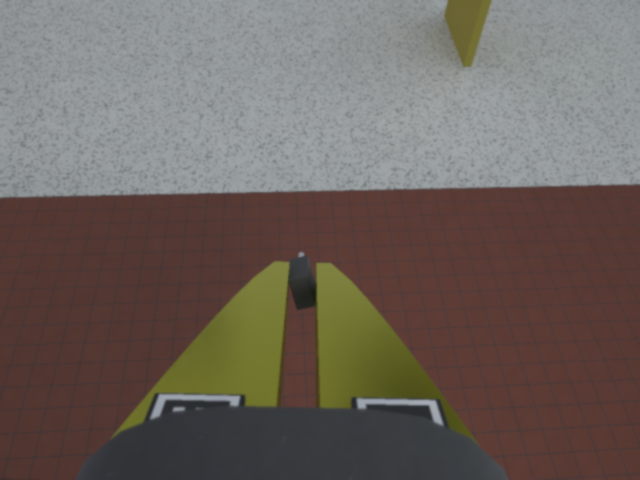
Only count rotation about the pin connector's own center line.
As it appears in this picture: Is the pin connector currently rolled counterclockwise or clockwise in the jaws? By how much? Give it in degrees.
Counterclockwise, 15.6°
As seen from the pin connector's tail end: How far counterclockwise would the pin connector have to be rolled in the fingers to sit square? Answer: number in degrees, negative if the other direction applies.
-15.6
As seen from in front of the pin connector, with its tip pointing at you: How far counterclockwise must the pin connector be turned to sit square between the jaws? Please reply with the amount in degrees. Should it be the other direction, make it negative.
15.6
